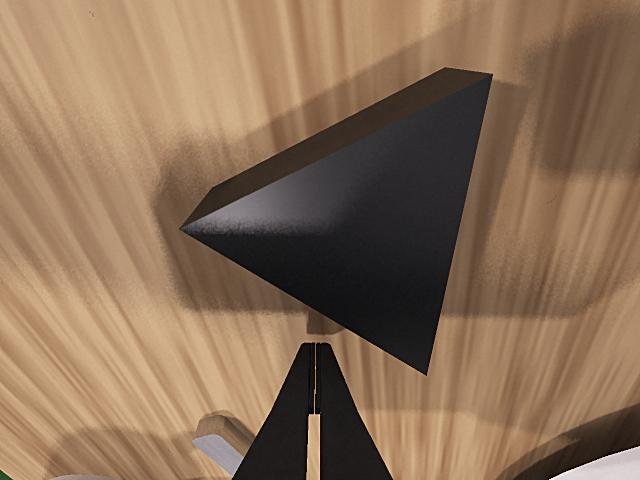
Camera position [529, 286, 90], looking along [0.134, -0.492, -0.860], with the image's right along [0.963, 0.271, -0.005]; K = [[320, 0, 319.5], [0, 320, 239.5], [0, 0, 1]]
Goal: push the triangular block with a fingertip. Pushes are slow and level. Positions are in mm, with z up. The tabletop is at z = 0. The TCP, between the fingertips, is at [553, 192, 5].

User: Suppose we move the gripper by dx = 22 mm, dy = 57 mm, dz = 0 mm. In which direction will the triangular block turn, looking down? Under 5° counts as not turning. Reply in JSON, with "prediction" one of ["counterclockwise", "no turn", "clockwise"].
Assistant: {"prediction": "counterclockwise"}

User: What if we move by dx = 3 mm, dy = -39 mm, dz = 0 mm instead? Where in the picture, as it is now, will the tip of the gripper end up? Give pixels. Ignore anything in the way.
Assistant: [298, 405]
